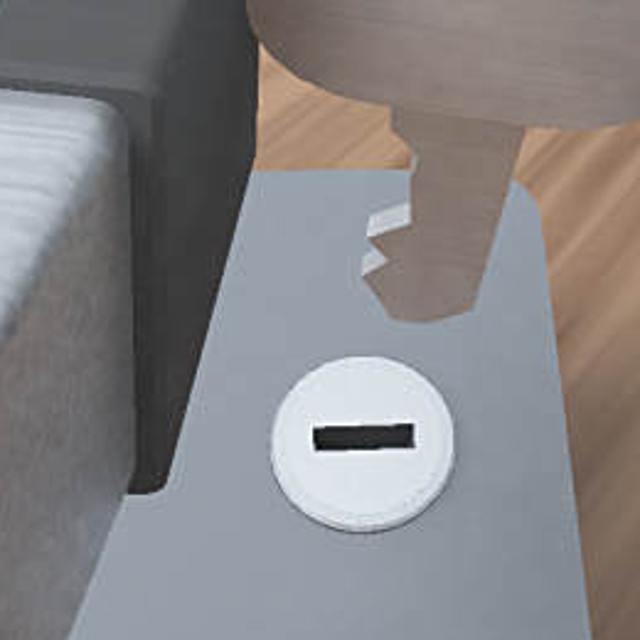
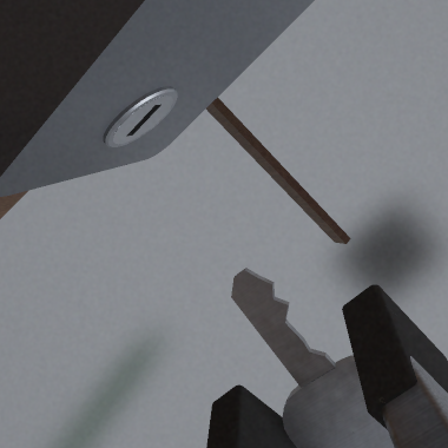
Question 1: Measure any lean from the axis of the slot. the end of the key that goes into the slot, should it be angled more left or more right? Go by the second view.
left
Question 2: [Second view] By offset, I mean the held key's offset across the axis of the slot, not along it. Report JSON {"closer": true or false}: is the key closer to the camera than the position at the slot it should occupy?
{"closer": true}
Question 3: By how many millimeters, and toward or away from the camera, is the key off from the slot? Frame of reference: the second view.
5 mm toward the camera.
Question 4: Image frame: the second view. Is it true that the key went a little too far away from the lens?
No
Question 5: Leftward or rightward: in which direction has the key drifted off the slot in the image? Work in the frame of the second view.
Leftward
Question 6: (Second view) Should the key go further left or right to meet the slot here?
right
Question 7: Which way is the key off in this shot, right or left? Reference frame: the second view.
It's off to the left.
